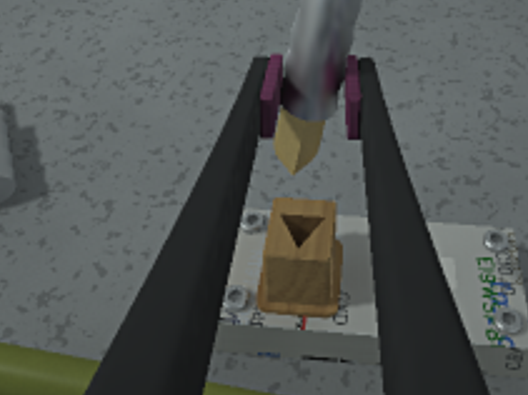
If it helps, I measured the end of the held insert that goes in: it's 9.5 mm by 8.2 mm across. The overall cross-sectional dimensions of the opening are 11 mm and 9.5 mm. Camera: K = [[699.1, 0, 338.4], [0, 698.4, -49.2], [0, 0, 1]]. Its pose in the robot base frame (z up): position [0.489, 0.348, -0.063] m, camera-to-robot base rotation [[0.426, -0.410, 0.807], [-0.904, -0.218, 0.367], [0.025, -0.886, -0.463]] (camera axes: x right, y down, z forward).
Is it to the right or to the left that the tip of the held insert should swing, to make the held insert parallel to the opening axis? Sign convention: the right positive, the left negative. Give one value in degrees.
11

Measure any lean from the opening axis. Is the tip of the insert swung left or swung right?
It's swung left.

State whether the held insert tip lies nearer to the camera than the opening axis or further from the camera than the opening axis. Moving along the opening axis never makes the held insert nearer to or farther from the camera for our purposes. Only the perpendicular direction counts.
Nearer

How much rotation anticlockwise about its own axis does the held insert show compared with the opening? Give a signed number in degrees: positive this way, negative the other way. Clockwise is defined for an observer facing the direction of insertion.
4

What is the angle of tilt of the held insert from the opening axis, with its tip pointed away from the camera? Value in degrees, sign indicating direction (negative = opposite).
-12

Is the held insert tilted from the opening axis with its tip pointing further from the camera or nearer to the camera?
Nearer

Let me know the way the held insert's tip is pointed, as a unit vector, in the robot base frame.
[-0.28, 0.08, -0.96]

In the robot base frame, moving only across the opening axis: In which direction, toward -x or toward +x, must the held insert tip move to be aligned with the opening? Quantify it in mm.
8 mm +x

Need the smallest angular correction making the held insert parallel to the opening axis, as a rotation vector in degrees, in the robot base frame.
[-4, -16, 0]

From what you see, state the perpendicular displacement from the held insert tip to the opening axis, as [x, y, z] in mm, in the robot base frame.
[8.4, 2.6, 0.0]

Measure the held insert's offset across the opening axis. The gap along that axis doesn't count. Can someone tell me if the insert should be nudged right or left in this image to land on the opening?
It should be nudged right.
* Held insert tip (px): [293, 164]
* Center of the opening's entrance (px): [301, 226]
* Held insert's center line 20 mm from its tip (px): [313, 75]
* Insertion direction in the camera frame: [-0.03, 0.89, 0.46]
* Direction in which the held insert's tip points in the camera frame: [-0.21, 0.94, 0.25]
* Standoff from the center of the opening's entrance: 28 mm
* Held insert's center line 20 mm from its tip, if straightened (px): [292, 86]
